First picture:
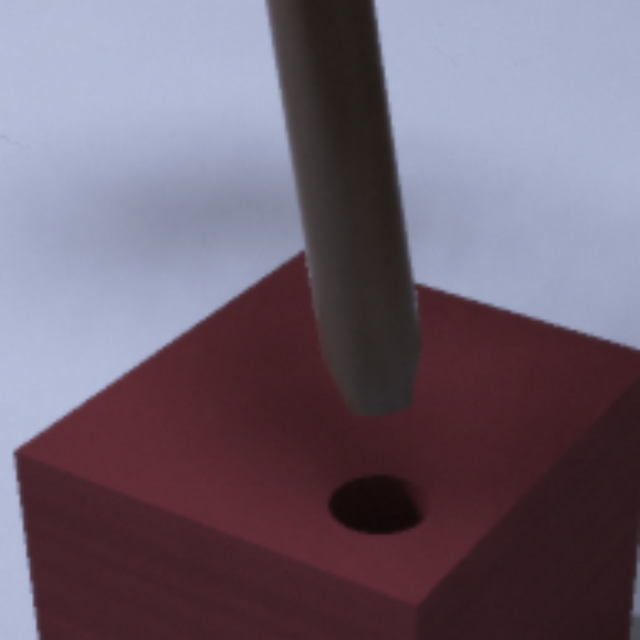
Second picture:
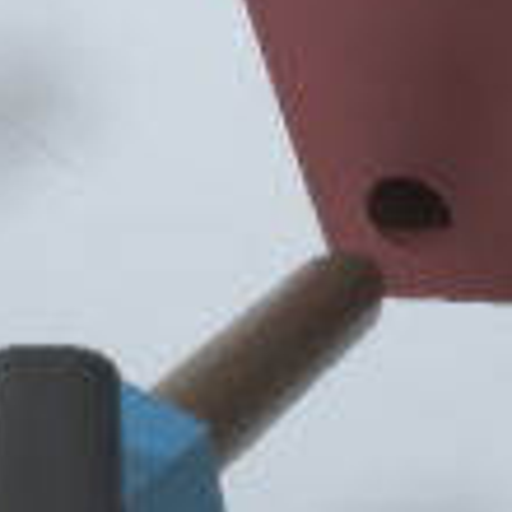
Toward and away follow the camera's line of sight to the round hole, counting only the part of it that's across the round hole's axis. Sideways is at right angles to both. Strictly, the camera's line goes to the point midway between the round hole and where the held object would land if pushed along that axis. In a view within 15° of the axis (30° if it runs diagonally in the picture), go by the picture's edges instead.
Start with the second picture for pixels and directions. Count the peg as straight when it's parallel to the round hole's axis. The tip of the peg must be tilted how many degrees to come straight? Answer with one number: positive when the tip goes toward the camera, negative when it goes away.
+17°
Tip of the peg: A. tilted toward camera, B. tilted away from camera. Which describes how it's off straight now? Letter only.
B
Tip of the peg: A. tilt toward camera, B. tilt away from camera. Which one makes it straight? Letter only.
A
